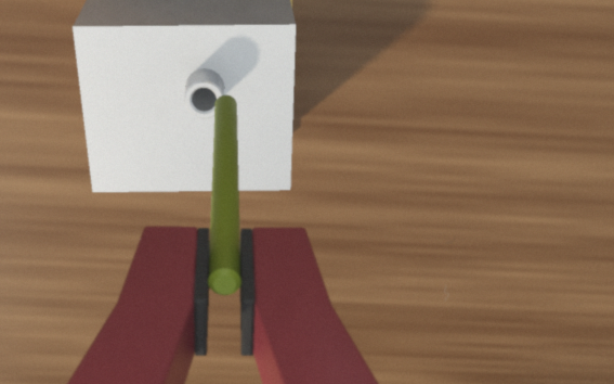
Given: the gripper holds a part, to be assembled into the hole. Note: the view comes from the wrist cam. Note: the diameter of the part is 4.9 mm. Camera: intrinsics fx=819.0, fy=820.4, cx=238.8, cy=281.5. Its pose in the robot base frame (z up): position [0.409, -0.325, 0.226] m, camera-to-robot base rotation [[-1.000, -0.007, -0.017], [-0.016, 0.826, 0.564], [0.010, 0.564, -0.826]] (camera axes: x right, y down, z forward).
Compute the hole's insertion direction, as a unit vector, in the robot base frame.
[0.00, 0.00, -1.00]
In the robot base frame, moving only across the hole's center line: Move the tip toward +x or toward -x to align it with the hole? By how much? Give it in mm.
+x, 5.1 mm
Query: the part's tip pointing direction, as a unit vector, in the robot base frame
[0.00, 0.00, -1.00]
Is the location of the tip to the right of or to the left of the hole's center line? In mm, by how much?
Right, 5.0 mm
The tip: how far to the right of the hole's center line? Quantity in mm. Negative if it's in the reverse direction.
5.0
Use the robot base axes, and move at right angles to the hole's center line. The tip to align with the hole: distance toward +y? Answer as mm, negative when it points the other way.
3.7
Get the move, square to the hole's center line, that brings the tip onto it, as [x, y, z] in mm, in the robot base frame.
[5.1, 3.7, 0.0]
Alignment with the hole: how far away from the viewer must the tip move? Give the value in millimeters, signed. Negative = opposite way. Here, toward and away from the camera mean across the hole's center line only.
3.9
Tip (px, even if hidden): (226, 104)
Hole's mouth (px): (204, 100)
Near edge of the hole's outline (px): (204, 88)
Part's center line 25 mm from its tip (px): (225, 153)
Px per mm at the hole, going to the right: 4.3
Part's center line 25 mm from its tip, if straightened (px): (225, 153)
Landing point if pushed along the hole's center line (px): (226, 85)
